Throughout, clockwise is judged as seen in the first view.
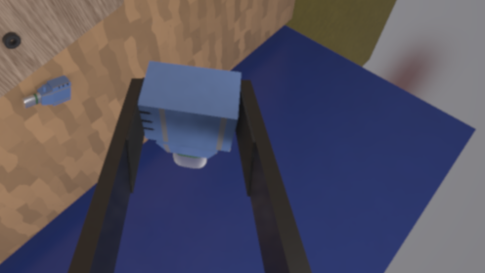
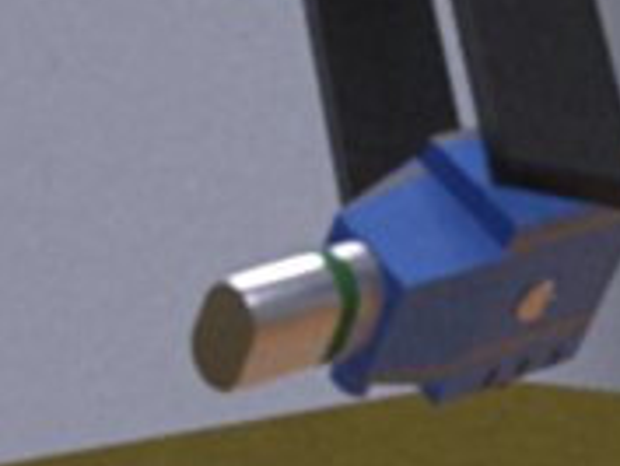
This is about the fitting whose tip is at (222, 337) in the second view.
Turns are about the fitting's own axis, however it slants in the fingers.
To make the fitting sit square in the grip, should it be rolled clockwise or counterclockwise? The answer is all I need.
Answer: Counterclockwise
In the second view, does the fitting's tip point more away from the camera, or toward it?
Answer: Toward
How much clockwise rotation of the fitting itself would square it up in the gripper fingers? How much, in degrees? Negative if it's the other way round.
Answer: -8
